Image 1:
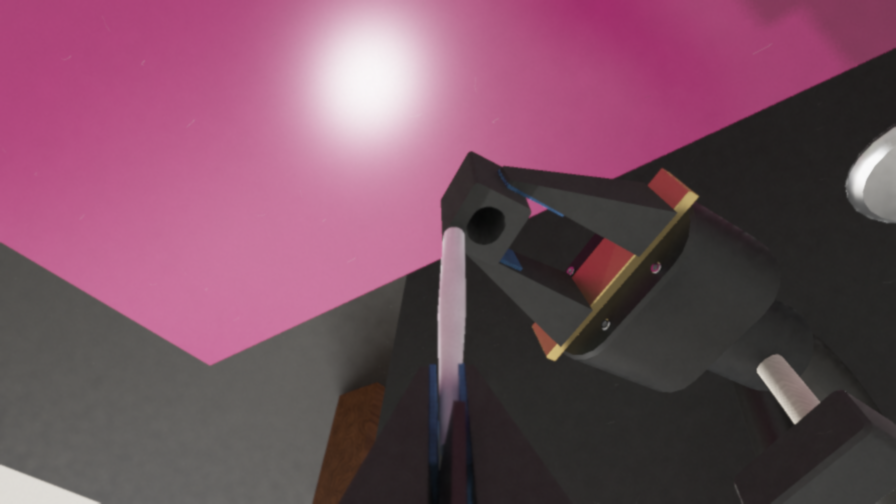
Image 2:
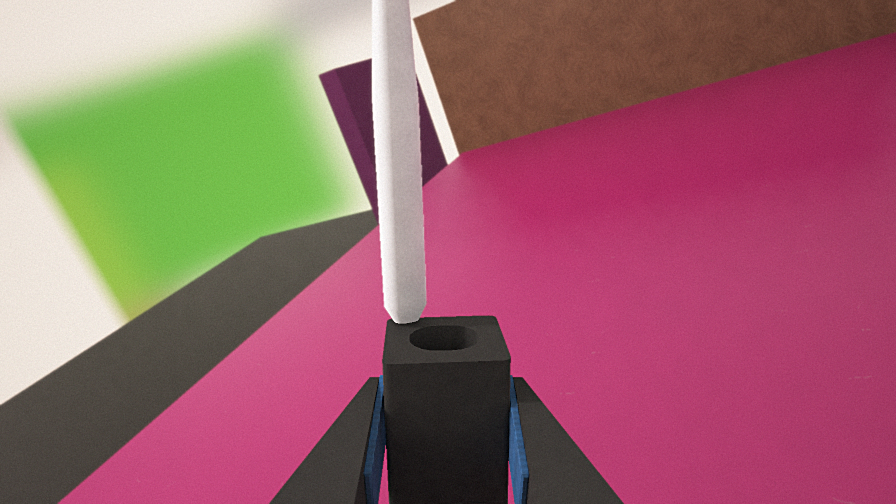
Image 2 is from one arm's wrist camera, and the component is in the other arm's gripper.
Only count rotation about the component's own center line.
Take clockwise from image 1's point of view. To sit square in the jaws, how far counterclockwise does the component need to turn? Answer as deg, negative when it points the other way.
10

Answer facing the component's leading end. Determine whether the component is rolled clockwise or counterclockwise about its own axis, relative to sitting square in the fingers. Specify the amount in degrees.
Counterclockwise, 10°

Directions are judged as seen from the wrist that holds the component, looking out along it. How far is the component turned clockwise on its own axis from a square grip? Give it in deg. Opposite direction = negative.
10

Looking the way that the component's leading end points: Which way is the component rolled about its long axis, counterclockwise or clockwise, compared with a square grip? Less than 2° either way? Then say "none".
Clockwise
